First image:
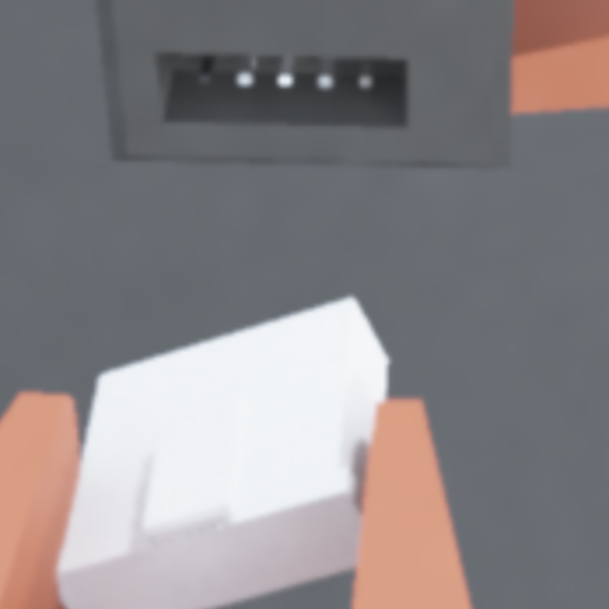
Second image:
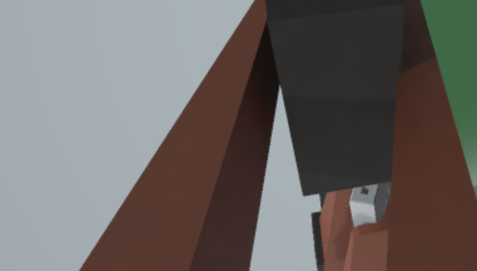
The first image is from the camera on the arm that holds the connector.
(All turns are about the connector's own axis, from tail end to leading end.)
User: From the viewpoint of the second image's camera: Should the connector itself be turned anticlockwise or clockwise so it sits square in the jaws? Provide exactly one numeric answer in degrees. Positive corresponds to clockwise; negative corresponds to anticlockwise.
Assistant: -22.1
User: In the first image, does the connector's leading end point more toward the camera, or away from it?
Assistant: away
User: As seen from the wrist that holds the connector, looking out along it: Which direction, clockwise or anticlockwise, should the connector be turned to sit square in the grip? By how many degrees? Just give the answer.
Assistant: clockwise, 22.1°
